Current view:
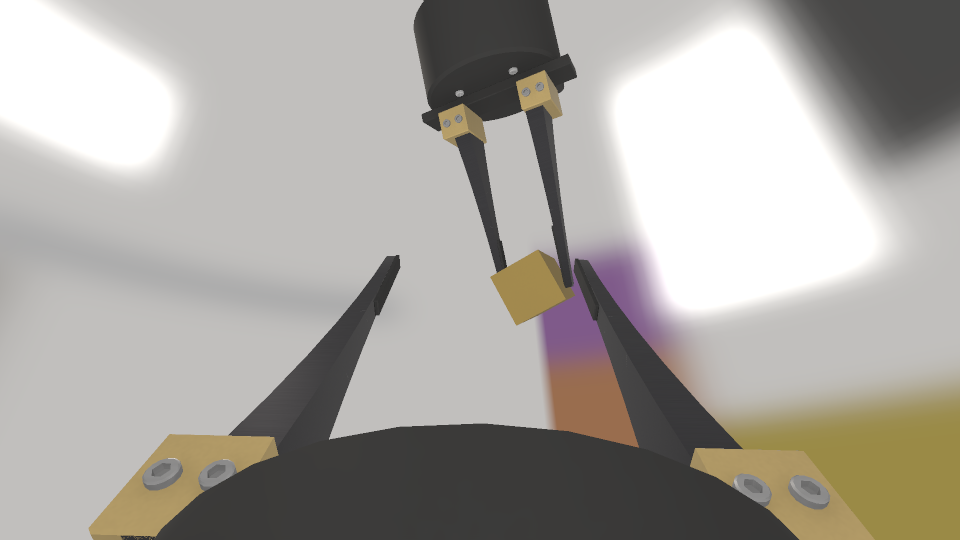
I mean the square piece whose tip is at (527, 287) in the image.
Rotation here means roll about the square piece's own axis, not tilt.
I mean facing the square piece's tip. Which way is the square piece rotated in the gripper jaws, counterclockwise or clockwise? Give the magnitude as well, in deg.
Counterclockwise, 17°

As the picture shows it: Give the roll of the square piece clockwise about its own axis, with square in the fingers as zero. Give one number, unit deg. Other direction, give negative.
-17

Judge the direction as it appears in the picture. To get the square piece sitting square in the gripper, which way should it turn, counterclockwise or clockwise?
Clockwise
